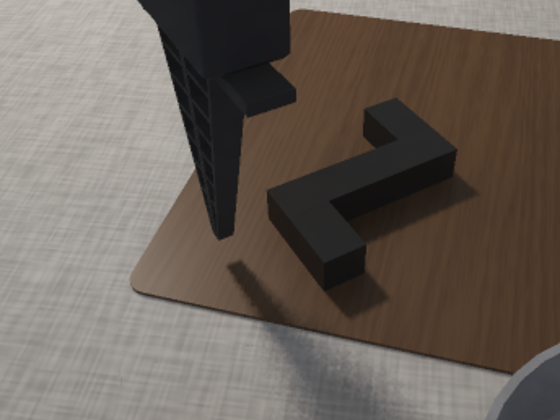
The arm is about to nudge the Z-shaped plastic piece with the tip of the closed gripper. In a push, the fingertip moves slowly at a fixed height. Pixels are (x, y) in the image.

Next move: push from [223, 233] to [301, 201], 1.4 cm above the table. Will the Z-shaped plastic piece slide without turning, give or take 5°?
Yes.
